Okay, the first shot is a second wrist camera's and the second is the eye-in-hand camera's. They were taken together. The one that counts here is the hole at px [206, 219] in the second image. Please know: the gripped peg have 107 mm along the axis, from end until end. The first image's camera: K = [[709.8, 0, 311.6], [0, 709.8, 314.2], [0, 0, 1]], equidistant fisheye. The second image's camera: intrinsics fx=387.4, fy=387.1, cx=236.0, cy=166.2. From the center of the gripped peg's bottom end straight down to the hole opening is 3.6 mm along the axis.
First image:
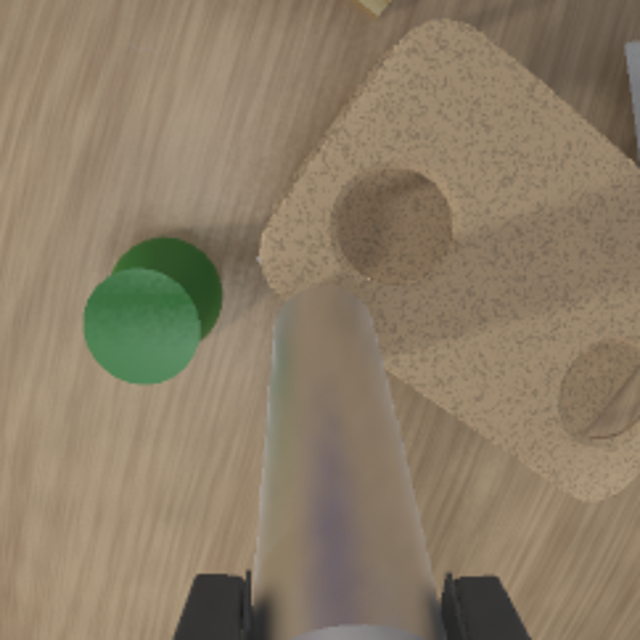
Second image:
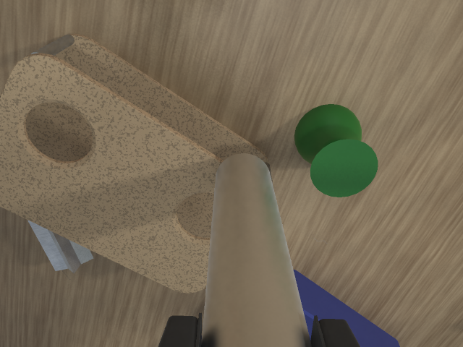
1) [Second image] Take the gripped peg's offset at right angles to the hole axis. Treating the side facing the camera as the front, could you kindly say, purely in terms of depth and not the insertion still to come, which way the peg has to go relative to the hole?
Toward the back

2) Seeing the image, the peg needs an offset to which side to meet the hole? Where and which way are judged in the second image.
The left

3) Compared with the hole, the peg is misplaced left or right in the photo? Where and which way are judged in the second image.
Right

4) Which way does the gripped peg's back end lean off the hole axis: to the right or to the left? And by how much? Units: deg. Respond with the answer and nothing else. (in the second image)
Right, 0.3 degrees

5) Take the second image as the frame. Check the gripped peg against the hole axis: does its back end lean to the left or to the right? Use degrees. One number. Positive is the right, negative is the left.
0.3

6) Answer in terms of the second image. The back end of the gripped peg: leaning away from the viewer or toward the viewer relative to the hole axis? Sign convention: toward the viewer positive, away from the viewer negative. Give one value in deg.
7.5

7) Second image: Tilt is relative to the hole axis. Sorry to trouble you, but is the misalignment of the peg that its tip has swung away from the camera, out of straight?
Yes
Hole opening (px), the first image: (396, 228)
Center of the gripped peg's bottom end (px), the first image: (324, 333)
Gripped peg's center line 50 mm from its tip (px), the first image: (332, 441)
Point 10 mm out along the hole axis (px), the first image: (403, 234)
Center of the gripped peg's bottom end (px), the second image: (243, 179)
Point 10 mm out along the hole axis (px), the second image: (204, 232)
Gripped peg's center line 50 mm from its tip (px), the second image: (247, 239)
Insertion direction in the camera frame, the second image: [0.00, -0.50, 0.87]
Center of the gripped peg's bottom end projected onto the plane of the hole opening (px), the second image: (242, 174)
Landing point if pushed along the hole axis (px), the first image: (323, 329)
